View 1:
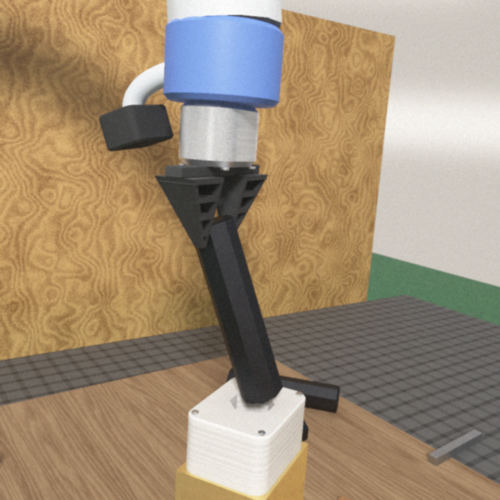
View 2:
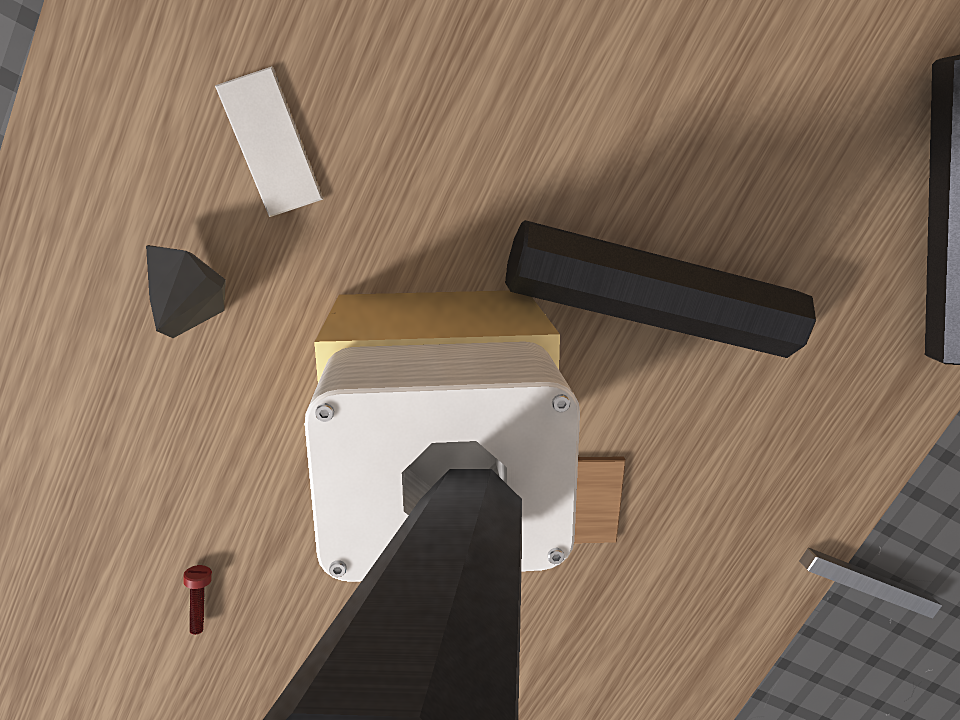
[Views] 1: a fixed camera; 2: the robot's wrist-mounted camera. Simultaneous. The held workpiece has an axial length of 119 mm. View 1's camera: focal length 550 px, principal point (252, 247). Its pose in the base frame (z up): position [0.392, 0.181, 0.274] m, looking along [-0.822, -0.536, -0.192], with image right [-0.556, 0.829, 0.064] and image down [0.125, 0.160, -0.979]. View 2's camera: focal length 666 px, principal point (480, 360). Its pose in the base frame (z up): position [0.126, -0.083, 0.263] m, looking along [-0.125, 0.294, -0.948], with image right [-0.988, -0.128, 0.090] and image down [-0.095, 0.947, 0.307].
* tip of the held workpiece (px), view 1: (262, 393)
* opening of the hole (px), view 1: (252, 402)
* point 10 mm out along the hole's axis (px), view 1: (253, 388)
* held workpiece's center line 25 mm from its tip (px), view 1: (252, 359)
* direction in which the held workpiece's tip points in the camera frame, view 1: [0.27, 0.94, 0.19]
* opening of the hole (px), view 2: (455, 489)
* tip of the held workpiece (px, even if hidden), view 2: (471, 518)
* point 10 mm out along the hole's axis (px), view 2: (457, 509)
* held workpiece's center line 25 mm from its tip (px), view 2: (462, 546)
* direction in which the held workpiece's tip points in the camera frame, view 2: [0.07, -0.01, 1.00]
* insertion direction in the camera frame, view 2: [-0.09, -0.31, 0.95]
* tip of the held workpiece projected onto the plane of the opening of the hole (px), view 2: (469, 506)
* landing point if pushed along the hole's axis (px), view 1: (262, 402)

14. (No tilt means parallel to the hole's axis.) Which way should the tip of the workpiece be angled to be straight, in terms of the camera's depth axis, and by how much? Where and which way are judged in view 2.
Toward the camera, 18°

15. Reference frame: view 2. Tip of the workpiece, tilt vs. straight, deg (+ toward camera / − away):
-18°

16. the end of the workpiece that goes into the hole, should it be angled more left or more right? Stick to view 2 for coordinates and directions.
left

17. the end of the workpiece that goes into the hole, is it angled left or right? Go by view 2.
right

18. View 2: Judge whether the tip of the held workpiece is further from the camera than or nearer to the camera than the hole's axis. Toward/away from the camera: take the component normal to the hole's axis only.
further

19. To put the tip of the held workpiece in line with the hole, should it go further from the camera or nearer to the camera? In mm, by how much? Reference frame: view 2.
5.7 mm nearer
